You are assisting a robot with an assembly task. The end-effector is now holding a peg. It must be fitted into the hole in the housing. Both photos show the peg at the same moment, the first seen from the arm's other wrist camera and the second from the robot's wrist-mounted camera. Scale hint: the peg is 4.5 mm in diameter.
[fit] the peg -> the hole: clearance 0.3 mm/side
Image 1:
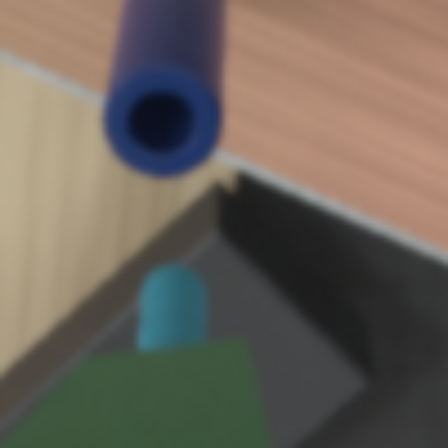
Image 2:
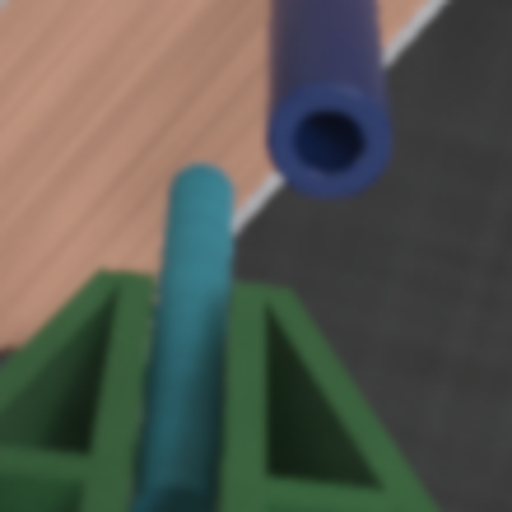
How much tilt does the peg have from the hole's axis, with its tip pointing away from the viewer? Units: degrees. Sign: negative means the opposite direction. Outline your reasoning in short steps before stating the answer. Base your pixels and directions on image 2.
If it were straight, the peg would be seen about 28° from end-on
It's seen about 29° from end-on
Its rear end leans 29 - 28 = 1° away from the viewer, so its tip points toward the viewer
=> -1

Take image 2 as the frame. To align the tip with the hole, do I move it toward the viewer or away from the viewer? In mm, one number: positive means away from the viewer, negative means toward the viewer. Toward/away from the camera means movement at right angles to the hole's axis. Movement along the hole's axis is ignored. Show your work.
Image 2: tip at (201, 193), hole at (328, 143)
Image 1: tip at (174, 294), hole at (162, 123)
Let g be the gap along the axis, d the offset away from image 2's camera, and s the offset to the right in image 2
s ≈ -8.7 mm
In image 2 it looks 3.2 mm out along the axis: 0.45 g + 0.89 d + 0.06 s = 3.2
In image 1 it looks 11.5 mm out along the axis: 0.39 g - 0.3 d - 0.87 s = 11.5
Solving: g = 9.6 mm, d = -0.7 mm
=> 0.7

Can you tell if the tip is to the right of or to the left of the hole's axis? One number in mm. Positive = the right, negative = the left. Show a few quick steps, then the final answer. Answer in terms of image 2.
Tip at (201, 193), hole at (328, 143)
Gap along the axis ≈ 9.6 mm
Pushed straight in, it lands at (207, 128)
Its miss has a component of 121.5 px to the left
Scale that way ≈ 14.02 px/mm
Offset = 121.5 / 14.02 = 8.7 mm
=> -8.7

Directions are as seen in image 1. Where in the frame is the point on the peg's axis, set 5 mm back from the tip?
(173, 330)

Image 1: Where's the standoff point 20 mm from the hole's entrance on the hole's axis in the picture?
(148, 247)

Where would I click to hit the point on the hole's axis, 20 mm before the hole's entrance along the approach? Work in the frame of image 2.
(333, 292)

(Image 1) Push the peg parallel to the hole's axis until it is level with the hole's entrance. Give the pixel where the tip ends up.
(178, 232)
